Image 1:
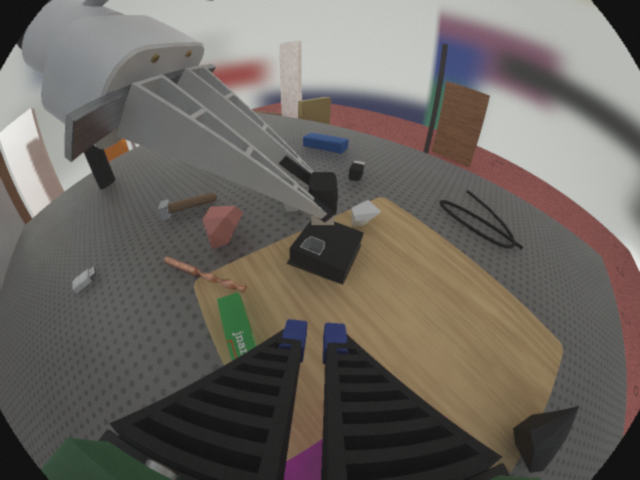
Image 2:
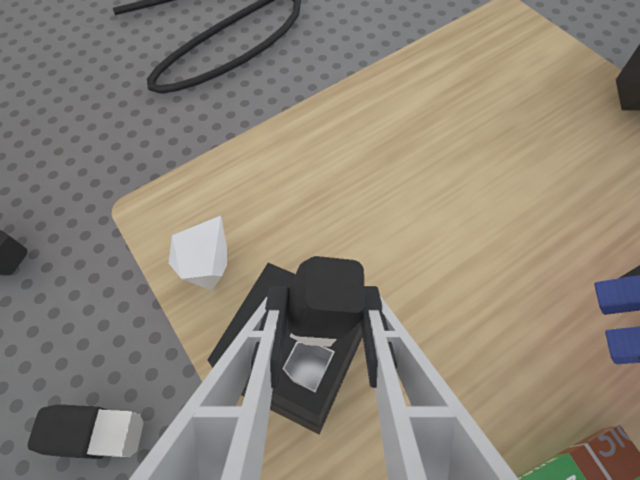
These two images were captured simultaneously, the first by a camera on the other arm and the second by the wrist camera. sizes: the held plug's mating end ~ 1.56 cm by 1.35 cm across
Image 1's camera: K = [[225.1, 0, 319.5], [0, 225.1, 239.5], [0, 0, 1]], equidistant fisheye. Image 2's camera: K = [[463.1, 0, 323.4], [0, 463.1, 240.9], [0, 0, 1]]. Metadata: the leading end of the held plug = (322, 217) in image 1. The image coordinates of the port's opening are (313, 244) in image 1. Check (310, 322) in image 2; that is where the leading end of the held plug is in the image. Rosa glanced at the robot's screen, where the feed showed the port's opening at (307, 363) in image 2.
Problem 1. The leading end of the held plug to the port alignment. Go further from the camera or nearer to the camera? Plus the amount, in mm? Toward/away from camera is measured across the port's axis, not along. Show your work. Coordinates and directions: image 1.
Image 1: tip at (322, 217), port at (313, 244)
Image 2: tip at (310, 322), port at (307, 363)
Let g be the gap along the axis, d the offset away from image 1's camera, and s the offset to the right in image 1
s ≈ 4.0 mm
In image 1 it looks 20.1 mm out along the axis: 0.68 g + 0.73 d - 0.01 s = 20.1
In image 2 it looks 2.3 mm across the axis (right is positive): -0.98 d + 0.2 s = 2.3
Solving: g = 31.3 mm, d = -1.5 mm
Answer: 1.5 mm further
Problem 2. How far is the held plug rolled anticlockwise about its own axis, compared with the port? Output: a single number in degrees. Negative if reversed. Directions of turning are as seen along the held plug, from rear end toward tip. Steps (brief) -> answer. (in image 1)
Across its tip, its midline runs from (311, 217) to (333, 217)
Matched to the port, that would run from (312, 213) to (332, 221)
So it's rolled about 25° anticlockwise
Answer: +25
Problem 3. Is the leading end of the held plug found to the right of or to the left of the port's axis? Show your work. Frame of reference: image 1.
Tip at (322, 217), port at (313, 244)
Gap along the axis ≈ 31.3 mm
Pushed straight in, it lands at (318, 246)
Its miss has a component of 4.9 px to the right
Scale that way ≈ 1.23 px/mm
Offset = 4.9 / 1.23 = 4.0 mm
Answer: right
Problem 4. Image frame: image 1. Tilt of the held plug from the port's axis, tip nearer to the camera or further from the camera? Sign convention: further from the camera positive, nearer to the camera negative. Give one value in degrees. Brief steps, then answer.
If it were straight, the held plug would be seen about 50° from end-on
It's seen about 37° from end-on
Its rear end leans 50 - 37 = 13° nearer to the camera, so its tip points further from the camera
Answer: +13
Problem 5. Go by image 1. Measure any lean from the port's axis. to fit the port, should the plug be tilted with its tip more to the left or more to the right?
left
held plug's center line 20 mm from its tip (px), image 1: (322, 198)
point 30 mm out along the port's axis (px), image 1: (317, 216)
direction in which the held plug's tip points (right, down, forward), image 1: [0.00, 0.53, 0.85]
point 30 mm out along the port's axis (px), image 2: (304, 334)
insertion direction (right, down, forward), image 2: [0.00, 0.54, 0.84]
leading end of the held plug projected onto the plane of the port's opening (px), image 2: (312, 353)
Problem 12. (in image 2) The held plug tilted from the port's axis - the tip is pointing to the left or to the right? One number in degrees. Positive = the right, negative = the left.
-12
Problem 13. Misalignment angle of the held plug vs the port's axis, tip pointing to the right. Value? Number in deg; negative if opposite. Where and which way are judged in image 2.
-12
